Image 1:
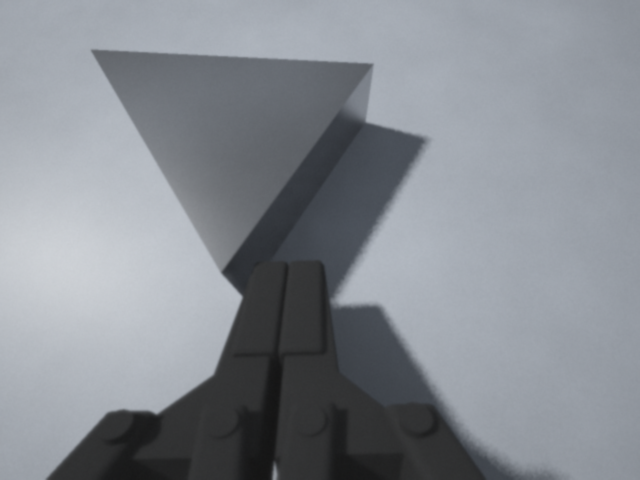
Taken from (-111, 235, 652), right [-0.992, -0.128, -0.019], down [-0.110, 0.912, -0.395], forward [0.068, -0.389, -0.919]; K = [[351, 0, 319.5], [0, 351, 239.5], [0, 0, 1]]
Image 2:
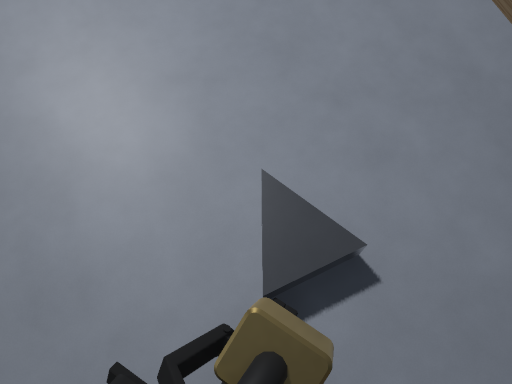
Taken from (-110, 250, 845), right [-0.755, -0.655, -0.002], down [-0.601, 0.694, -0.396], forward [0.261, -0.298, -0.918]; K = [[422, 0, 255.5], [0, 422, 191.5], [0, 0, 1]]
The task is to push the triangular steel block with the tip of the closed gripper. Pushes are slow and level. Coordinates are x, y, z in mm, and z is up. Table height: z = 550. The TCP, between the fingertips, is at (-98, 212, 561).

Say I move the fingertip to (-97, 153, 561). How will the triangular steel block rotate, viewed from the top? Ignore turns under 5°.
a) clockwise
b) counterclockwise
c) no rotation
b
